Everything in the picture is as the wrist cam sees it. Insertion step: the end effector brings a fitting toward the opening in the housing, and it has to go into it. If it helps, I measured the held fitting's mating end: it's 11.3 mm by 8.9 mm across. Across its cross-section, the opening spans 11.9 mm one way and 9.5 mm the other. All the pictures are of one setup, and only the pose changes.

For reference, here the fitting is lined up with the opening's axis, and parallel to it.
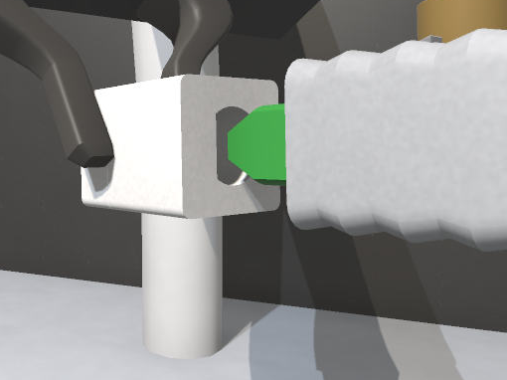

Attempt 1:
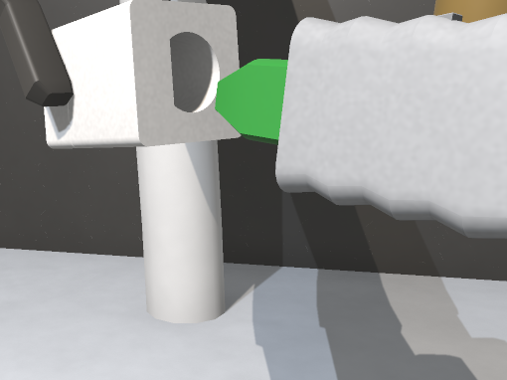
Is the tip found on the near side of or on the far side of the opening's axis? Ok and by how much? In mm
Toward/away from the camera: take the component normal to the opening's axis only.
far side, 3 mm
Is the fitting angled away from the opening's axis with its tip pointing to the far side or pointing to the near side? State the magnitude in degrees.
near side, 3°
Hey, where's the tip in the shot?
(222, 95)
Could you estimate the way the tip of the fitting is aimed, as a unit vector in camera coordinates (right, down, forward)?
[-0.61, -0.15, 0.78]

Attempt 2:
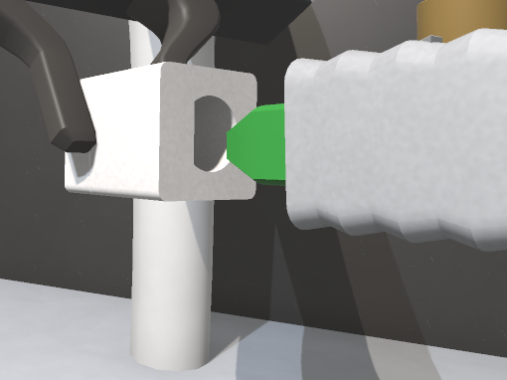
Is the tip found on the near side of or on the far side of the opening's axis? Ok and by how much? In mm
0 mm
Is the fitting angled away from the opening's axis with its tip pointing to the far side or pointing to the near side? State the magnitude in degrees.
0°
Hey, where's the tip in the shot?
(233, 145)
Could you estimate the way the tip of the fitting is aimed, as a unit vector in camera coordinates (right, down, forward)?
[-0.57, 0.01, 0.82]

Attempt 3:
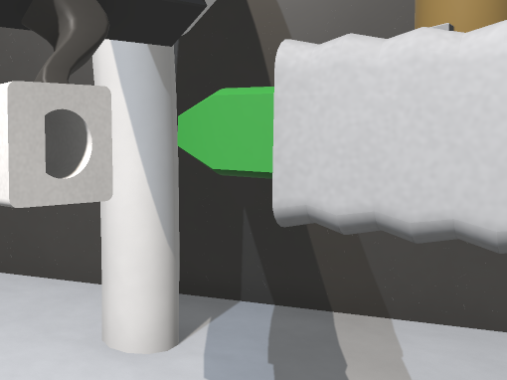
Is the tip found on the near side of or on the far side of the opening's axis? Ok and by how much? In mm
far side, 3 mm
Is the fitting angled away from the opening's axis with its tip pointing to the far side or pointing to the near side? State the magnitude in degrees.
near side, 14°
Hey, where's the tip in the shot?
(183, 131)
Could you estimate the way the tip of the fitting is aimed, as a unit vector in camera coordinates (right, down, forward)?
[-0.76, -0.03, 0.64]

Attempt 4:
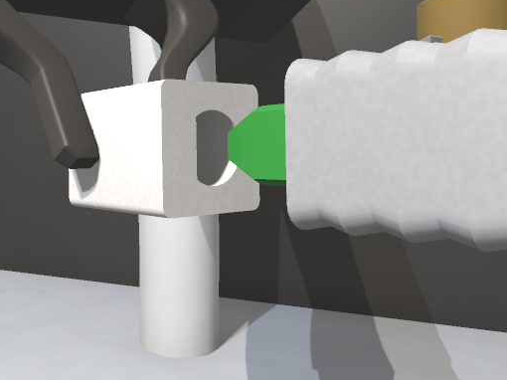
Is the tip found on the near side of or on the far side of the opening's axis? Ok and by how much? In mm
0 mm
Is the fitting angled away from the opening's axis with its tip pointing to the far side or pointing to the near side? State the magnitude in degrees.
0°
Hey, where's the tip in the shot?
(234, 145)
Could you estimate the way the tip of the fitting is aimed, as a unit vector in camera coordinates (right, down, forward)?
[-0.56, 0.01, 0.83]
